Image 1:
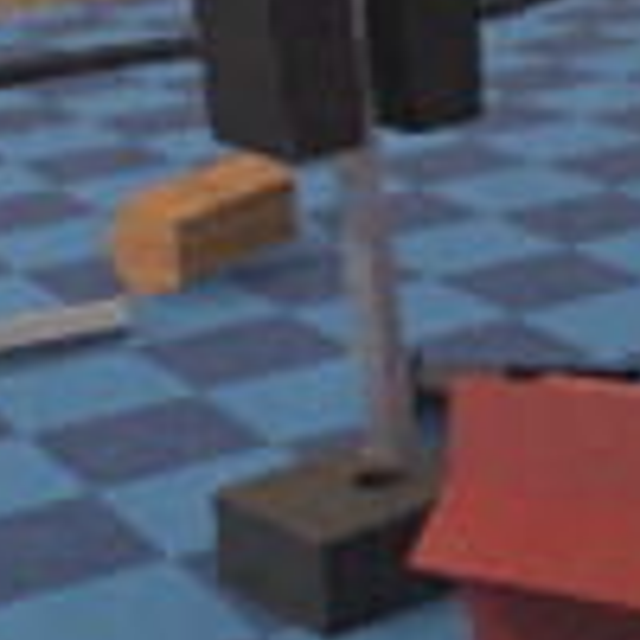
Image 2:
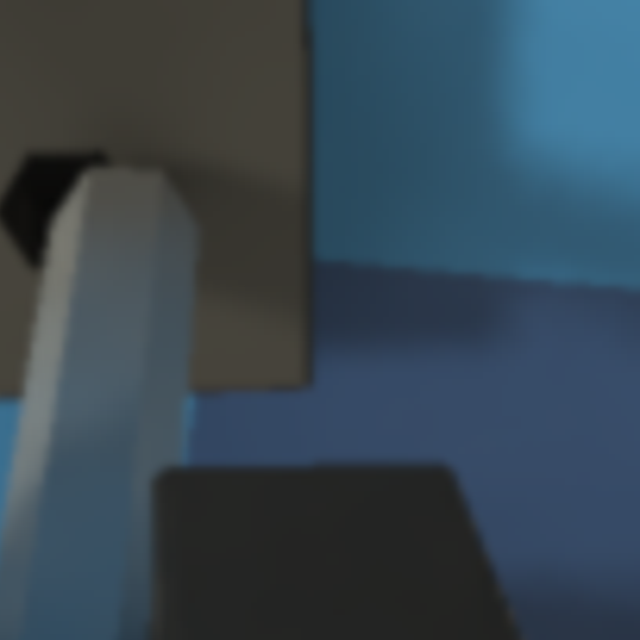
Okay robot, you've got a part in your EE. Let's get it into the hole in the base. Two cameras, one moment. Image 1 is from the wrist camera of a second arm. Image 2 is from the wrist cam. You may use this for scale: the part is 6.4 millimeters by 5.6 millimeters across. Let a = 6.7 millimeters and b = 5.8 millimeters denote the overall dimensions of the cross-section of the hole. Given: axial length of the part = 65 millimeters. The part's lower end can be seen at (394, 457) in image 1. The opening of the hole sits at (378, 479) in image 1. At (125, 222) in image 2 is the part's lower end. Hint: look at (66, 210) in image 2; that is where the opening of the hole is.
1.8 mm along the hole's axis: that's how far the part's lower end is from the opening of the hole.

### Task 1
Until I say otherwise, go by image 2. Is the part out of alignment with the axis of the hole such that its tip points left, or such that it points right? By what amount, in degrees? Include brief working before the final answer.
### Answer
Tip at (125, 222)
30 mm back along its center line: (85, 567)
If it were straight, that would be at (143, 551)
The difference has a component of 59.0 px left
At about 28.02 px/mm, that's 59.0 / 28.02 = 2.1 mm
Its rear end leans asin(2.1 / 30) = 4° that way, so its tip points right
Answer: right, 4°
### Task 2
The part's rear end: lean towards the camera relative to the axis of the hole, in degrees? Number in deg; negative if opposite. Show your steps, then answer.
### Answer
Tip at (125, 222)
30 mm back along its center line: (85, 567)
If it were straight, that would be at (143, 551)
The difference has a component of 15.3 px farther from the camera
At about 23.76 px/mm, that's 15.3 / 23.76 = 0.6 mm
Its rear end leans asin(0.6 / 30) = 1° that way, so its tip points closer to the camera
Answer: -1
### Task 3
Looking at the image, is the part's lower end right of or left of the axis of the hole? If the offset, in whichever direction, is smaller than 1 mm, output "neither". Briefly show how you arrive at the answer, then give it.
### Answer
Tip at (125, 222), hole at (66, 210)
Gap along the axis ≈ 1.8 mm
Pushed straight in, it lands at (124, 206)
Its miss has a component of 58.1 px right
Scale that way ≈ 22.39 px/mm
Offset = 58.1 / 22.39 = 2.6 mm
Answer: right
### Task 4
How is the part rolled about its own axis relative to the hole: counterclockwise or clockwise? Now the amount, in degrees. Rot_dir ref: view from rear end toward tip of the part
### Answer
clockwise, 2°
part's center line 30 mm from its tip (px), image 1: (362, 207)
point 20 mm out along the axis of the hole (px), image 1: (364, 308)
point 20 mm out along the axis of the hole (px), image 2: (69, 410)
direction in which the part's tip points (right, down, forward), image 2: [0.07, -0.23, 0.97]
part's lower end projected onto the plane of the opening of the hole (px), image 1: (395, 473)
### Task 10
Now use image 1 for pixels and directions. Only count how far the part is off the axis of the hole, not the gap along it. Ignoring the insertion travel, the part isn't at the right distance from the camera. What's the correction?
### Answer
Bring it closer to the camera.
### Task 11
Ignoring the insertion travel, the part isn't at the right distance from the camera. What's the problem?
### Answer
It's too far from the camera.
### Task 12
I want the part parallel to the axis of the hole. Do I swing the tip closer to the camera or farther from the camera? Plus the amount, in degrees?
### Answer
closer, 3°
